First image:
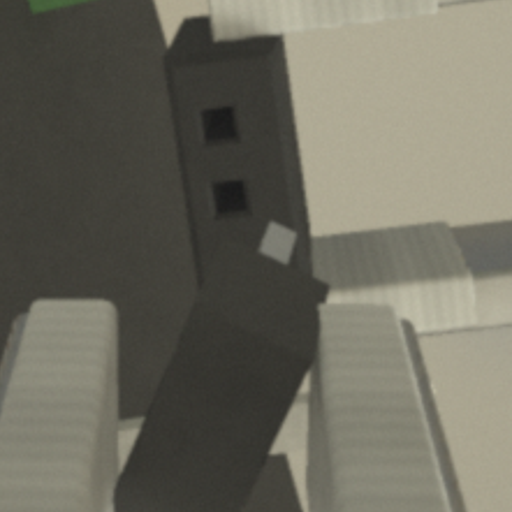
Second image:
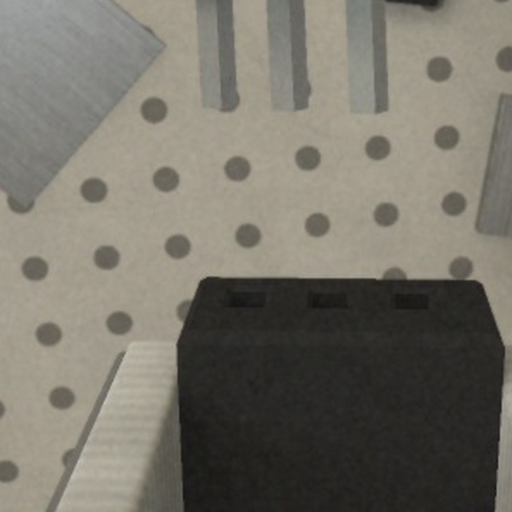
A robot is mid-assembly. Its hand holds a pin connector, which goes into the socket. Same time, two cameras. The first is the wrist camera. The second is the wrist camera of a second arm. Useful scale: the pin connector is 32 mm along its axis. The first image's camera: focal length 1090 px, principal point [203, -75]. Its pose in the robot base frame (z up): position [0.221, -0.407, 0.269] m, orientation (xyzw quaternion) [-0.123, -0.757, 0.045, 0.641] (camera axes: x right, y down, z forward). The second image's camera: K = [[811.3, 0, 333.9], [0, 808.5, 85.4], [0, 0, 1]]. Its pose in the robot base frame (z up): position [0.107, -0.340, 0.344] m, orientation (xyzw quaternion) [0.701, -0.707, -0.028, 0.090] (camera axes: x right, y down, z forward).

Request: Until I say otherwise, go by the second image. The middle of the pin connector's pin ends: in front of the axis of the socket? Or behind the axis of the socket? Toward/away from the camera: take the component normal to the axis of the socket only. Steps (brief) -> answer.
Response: The second image: leading end at [290, 109], socket at [330, 297]
The first image: leading end at [244, 314], socket at [228, 198]
Let g be the gap along the axis, d the offset away from the second image's camera, and s the offset to the right in the second image
s ≈ -5.5 mm
In the second image it looks 24.2 mm out along the axis: 0.88 g + 0.47 d + 0.01 s = 24.2
In the first image it looks 4.5 mm across the axis (right is positive): -0.94 d - 0.33 s = 4.5
Solving: g = 29.1 mm, d = -2.9 mm
Final answer: In front
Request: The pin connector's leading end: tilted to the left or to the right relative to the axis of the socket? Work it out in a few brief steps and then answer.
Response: Leading end at [290, 109]
10 mm back along its center line: [286, 34]
If it were straight, that would be at [289, 35]
The difference has a component of 3.2 px to the left
At about 7.64 px/mm, that's 3.2 / 7.64 = 0.4 mm
Its rear end leans asin(0.4 / 10) = 2° that way, so its leading end points to the right
Final answer: Right
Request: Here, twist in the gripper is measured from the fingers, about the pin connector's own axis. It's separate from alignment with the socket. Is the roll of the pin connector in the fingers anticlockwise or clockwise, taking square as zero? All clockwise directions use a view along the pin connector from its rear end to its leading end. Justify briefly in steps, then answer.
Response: Across its leading end, its midline runs from [209, 106] to [382, 112]
Square in the fingers, that would run from [191, 111] to [393, 107]
So it's rolled about 21° clockwise
Final answer: Clockwise
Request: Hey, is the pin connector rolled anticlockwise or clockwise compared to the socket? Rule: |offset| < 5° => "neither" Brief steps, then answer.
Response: Across its leading end, its midline runs from [209, 106] to [382, 112]
Matched to the socket, that would run from [187, 113] to [394, 105]
So it's rolled about 30° clockwise
Final answer: Clockwise
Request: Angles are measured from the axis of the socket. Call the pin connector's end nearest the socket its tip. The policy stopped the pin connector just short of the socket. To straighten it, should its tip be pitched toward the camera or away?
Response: Its tip should be pitched away from the camera.
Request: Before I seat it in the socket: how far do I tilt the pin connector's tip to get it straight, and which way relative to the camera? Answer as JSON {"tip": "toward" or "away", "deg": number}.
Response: {"tip": "away", "deg": 8}
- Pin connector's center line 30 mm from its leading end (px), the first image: [193, 461]
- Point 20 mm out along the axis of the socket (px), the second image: [330, 166]
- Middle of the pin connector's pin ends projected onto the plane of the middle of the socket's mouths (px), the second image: [291, 307]
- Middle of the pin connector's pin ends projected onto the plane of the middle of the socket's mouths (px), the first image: [253, 228]
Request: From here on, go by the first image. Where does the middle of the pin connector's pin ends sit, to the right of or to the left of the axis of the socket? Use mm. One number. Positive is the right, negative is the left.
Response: 4.4
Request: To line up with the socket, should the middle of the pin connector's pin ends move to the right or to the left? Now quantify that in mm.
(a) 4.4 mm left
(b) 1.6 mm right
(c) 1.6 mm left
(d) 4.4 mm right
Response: a
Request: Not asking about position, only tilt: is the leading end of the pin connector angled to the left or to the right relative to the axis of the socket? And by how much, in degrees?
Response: Right, 7°
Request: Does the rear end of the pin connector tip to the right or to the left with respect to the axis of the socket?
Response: Left
